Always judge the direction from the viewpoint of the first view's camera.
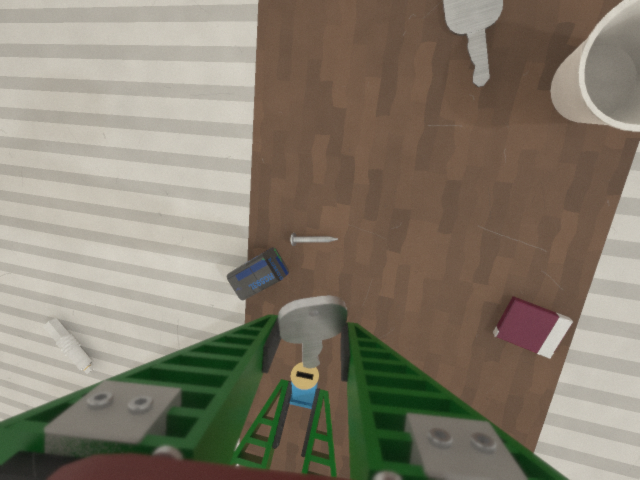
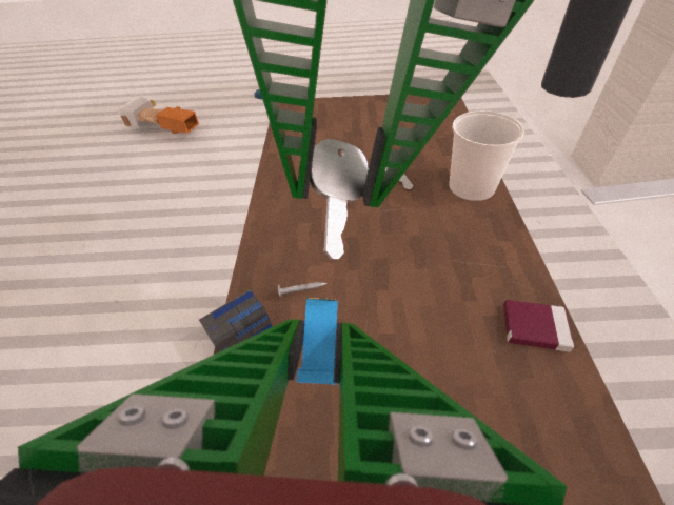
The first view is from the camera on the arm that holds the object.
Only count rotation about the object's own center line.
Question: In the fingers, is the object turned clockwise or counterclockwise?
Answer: counterclockwise
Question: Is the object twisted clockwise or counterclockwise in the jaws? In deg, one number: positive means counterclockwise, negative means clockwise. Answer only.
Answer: +16
